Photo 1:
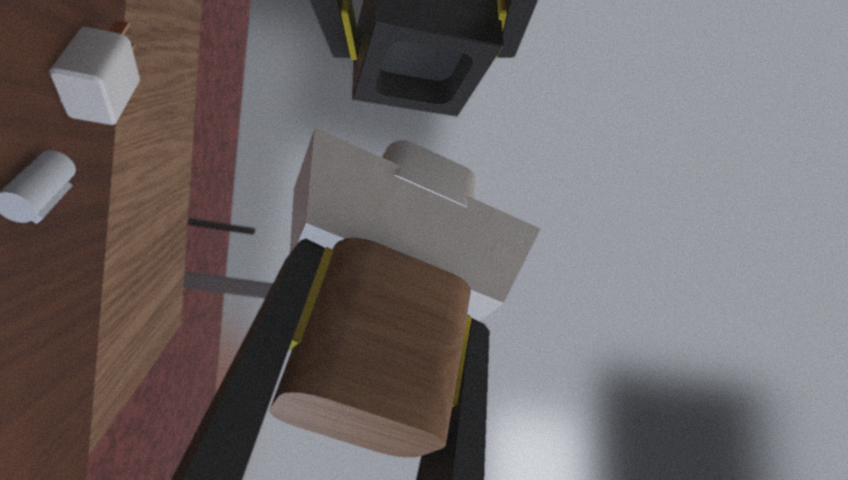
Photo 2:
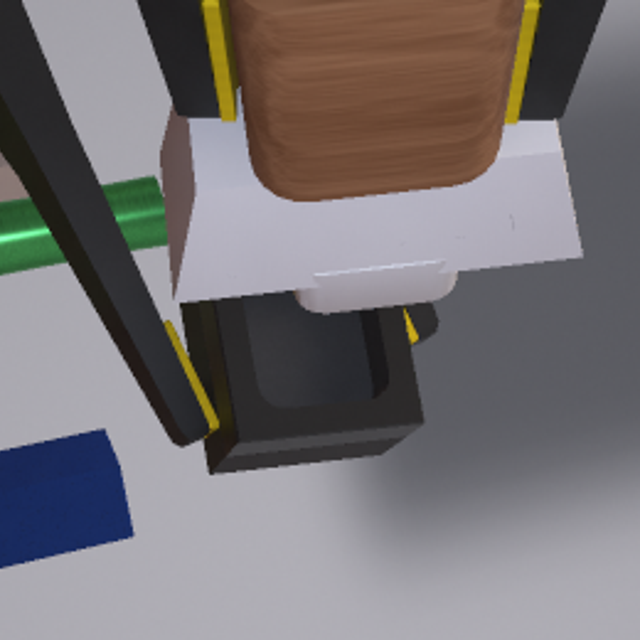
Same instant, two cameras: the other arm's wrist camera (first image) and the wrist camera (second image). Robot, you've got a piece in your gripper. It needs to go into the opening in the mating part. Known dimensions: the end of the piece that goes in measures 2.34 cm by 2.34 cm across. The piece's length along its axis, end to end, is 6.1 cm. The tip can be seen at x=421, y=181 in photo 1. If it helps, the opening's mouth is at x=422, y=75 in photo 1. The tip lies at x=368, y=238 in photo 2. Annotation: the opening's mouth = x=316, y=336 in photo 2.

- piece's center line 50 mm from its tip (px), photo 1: x=370, y=370

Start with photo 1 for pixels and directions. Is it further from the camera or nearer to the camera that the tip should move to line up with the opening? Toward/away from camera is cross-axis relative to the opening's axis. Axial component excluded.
further

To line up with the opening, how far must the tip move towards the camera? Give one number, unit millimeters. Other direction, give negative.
-3.6
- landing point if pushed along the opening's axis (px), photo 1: x=419, y=67
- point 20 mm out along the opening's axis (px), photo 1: x=423, y=138
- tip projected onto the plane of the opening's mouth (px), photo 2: x=303, y=318

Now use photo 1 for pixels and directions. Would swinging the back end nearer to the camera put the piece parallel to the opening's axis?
no

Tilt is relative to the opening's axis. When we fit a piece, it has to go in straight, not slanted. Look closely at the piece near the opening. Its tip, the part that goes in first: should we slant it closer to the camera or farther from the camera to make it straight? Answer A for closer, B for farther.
A
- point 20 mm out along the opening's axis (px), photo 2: x=352, y=295

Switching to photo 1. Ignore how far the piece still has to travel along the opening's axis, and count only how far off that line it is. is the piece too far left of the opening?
yes

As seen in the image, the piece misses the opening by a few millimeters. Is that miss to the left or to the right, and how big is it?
To the left, 0.8 mm
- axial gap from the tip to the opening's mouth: 34.5 mm
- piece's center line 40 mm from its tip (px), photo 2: x=370, y=50

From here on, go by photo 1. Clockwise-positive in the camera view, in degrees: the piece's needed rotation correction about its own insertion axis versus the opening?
-5°

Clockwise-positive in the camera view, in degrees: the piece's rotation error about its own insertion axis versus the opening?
5°
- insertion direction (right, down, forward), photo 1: [-0.02, -0.94, 0.34]
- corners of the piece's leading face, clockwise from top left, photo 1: x=396, y=134, x=481, y=174, x=442, y=220, x=366, y=188

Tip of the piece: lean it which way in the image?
Left

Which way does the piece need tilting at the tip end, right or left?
Left
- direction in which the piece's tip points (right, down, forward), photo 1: [0.20, -0.80, 0.57]

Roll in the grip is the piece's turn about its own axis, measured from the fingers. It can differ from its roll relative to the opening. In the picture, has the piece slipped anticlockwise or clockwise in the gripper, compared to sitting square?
anticlockwise

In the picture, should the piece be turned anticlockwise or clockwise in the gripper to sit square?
clockwise
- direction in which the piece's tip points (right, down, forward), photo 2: [0.00, 0.27, 0.96]

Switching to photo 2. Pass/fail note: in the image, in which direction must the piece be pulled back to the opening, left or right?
Right

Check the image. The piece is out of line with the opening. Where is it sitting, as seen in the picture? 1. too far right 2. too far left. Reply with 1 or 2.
2
